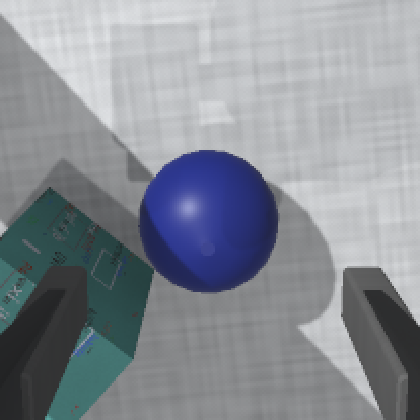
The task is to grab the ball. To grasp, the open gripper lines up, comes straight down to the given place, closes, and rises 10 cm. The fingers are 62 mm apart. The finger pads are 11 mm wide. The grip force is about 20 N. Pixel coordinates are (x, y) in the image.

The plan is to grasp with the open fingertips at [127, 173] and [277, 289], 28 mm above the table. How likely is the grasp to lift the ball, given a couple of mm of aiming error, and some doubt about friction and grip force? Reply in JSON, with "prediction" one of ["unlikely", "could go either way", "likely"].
{"prediction": "likely"}
